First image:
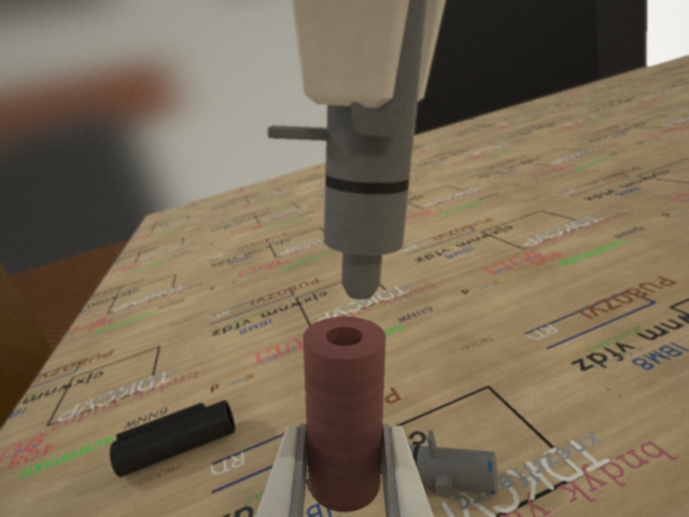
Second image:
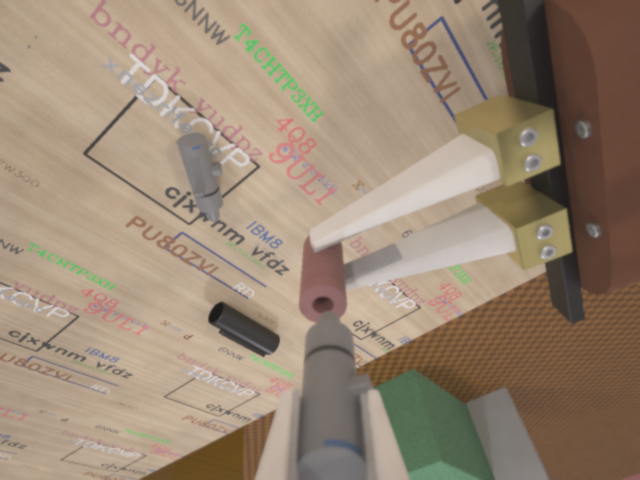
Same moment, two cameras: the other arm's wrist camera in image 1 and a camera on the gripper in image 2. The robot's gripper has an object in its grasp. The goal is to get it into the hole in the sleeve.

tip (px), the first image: [359, 293]
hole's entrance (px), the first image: [344, 335]
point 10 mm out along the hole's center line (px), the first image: [344, 284]
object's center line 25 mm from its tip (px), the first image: [369, 135]
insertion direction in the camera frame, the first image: [0.00, 0.94, 0.35]
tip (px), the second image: [328, 317]
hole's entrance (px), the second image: [322, 305]
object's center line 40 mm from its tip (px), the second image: [331, 451]
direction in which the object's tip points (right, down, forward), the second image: [0.01, -0.46, 0.89]
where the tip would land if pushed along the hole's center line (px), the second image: [328, 296]
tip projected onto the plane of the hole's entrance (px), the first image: [359, 344]
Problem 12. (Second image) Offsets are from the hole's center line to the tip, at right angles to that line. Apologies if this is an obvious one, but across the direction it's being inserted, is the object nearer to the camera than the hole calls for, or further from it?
nearer
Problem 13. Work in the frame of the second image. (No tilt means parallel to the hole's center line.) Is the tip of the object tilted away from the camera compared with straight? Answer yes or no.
yes
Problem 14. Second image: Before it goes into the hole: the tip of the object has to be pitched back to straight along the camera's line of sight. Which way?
Toward the lens
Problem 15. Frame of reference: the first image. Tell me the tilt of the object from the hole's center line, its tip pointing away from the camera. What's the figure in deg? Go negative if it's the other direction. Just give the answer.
1
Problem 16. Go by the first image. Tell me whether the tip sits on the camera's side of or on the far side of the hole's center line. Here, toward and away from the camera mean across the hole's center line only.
camera's side
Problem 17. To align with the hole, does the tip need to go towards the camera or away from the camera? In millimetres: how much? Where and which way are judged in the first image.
away, 2.8 mm
